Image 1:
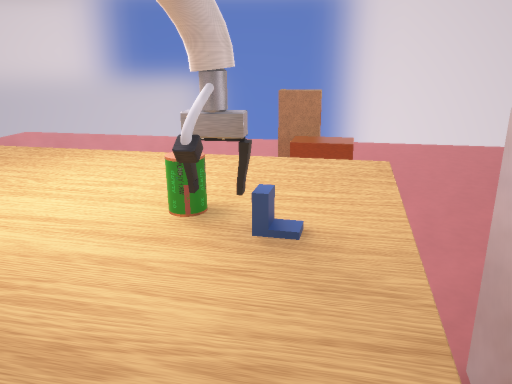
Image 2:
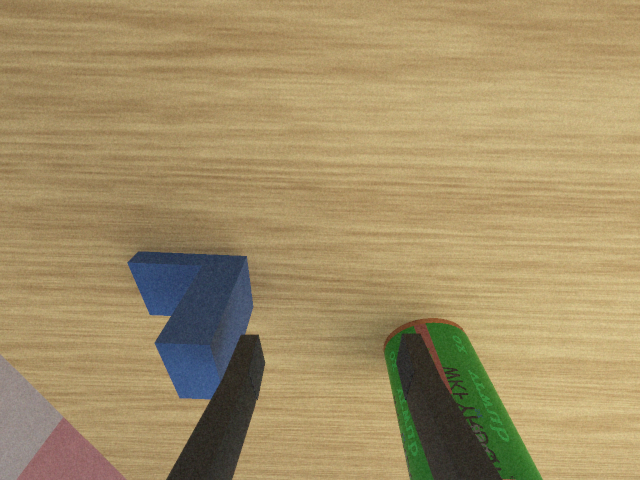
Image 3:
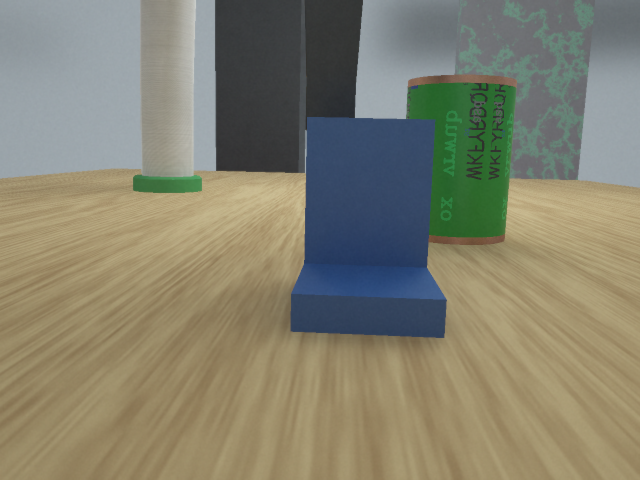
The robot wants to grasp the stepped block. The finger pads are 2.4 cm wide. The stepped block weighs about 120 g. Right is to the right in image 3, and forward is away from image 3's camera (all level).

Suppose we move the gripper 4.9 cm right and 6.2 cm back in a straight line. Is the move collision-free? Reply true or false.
false
